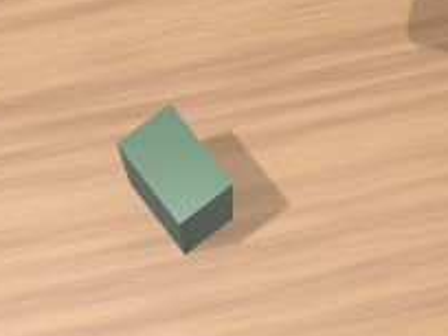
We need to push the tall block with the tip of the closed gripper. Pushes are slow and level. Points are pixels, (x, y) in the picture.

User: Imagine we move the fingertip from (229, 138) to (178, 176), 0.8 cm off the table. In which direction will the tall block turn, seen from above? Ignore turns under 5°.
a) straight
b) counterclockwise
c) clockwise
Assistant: b
